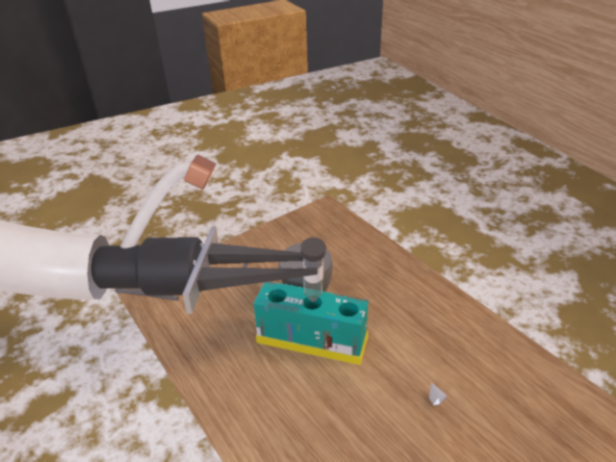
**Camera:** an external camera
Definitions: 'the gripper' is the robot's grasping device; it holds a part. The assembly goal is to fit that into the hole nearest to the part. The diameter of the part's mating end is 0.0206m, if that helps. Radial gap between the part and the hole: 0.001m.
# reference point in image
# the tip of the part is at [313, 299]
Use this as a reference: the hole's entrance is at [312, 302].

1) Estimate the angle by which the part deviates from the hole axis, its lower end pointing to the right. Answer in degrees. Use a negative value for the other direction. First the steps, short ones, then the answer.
Lower end at [313, 299]
50 mm back along its center line: [313, 273]
If it were straight, that would be at [312, 267]
The difference has a component of 1.0 px to the right
At about 0.93 px/mm, that's 1.0 / 0.93 = 1.1 mm
Its top leans asin(1.1 / 50) = 1° that way, so its lower end points to the left
Answer: -1
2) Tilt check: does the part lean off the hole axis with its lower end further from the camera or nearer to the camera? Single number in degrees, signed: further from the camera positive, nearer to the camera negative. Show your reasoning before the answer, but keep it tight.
Lower end at [313, 299]
50 mm back along its center line: [313, 273]
If it were straight, that would be at [312, 267]
The difference has a component of 5.8 px nearer to the camera
At about 0.62 px/mm, that's 5.8 / 0.62 = 9.4 mm
Its top leans asin(9.4 / 50) = 11° that way, so its lower end points further from the camera
Answer: +11
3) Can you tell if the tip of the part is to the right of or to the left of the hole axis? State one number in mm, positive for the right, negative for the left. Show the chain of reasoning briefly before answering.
Lower end at [313, 299], hole at [312, 302]
Gap along the axis ≈ 2.5 mm
Pushed straight in, it lands at [313, 301]
Its miss has a component of 0.9 px to the right
Scale that way ≈ 0.87 px/mm
Offset = 0.9 / 0.87 = 1.0 mm
Answer: +1.0
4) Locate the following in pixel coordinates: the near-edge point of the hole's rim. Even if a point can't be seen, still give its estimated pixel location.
[312, 309]
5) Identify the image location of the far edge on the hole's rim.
[312, 295]
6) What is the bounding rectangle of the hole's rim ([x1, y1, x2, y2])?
[302, 295, 322, 309]
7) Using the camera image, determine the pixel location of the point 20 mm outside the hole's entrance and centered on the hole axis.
[311, 289]
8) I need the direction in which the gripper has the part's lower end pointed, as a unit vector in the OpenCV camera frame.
[0.00, 0.66, 0.75]
